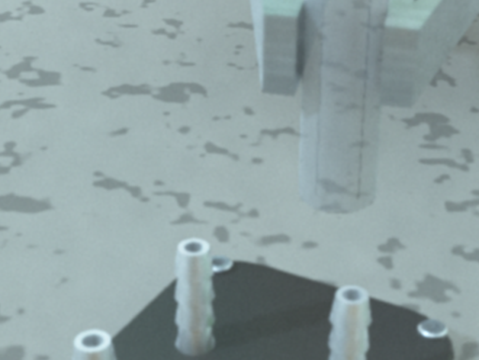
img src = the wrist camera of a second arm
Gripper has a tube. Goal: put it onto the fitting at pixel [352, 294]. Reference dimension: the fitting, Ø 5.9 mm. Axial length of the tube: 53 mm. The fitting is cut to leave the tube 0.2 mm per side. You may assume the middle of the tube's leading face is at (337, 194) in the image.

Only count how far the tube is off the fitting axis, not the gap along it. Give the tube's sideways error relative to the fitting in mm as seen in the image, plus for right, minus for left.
-3.1 mm
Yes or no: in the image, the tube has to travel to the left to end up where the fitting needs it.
No
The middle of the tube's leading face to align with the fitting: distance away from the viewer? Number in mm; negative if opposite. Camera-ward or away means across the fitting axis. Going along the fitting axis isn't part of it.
-9.9
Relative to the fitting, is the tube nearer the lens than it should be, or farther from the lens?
Farther
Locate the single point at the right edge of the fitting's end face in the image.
(368, 295)
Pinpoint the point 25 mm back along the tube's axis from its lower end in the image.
(345, 34)
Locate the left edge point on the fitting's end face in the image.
(336, 293)
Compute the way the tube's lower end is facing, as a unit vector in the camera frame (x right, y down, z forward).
[-0.07, 0.83, 0.55]
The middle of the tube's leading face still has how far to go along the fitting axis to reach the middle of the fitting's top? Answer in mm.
10.8 mm
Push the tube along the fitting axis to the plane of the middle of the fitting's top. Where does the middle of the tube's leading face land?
(333, 255)
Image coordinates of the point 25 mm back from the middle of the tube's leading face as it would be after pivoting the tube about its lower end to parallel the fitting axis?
(346, 33)
